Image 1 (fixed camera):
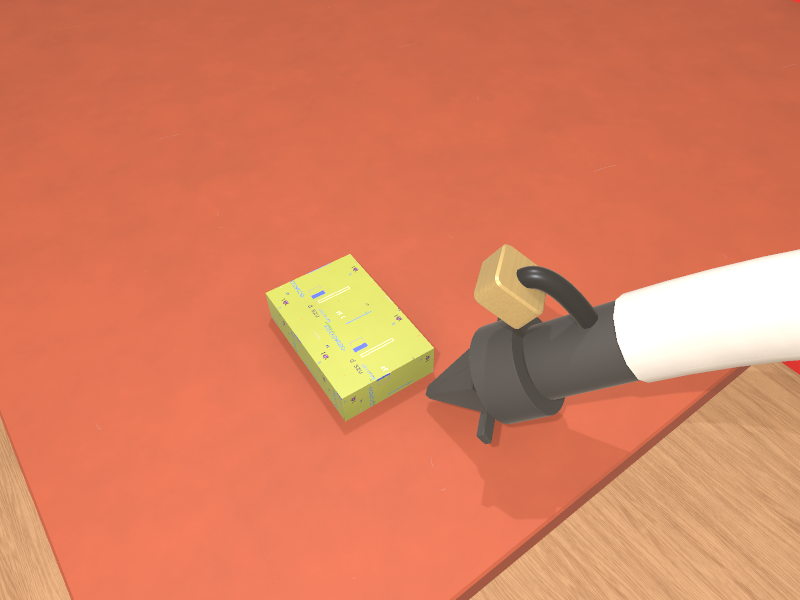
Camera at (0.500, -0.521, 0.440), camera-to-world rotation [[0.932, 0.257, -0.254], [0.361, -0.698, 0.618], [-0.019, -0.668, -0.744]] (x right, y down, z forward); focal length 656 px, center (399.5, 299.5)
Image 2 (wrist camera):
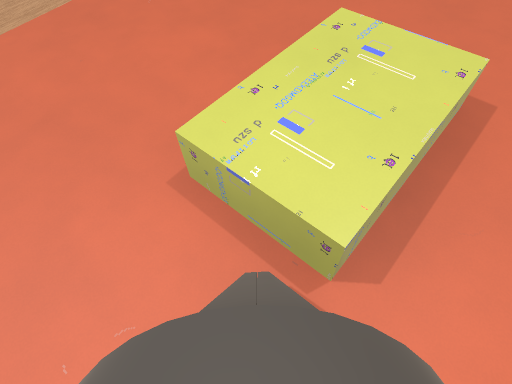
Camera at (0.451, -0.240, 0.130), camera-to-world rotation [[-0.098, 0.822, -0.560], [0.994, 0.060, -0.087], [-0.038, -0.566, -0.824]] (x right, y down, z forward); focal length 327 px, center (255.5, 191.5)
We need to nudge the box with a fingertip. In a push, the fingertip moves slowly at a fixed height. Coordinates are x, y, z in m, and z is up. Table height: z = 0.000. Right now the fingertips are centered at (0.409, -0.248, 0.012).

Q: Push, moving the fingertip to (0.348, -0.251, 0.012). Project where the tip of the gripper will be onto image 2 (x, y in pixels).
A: (262, 151)

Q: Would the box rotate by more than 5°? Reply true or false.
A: true

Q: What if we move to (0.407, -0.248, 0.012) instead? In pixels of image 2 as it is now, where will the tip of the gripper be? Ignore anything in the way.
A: (257, 272)
